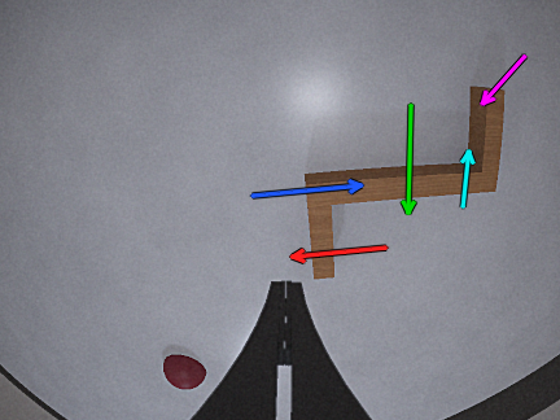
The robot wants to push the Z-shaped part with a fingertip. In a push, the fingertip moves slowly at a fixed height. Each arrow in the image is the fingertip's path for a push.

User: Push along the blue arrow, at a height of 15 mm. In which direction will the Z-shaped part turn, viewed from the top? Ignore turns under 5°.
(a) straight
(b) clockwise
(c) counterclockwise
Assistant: a
